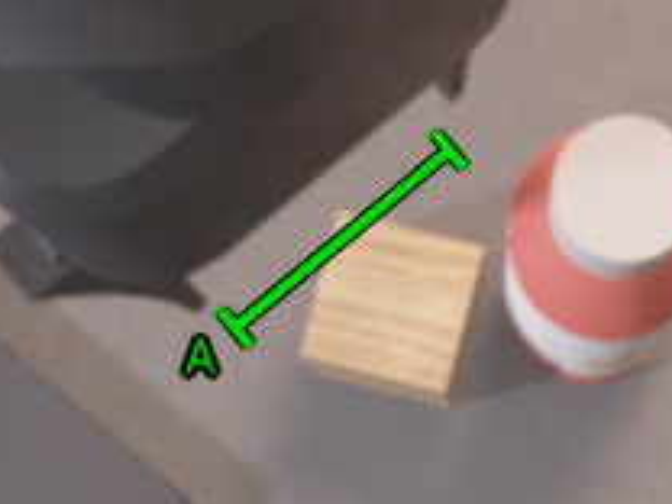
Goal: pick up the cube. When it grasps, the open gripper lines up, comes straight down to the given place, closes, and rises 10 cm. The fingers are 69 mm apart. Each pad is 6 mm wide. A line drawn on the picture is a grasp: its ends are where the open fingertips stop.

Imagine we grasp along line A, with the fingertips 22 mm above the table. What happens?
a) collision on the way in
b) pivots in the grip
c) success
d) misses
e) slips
e
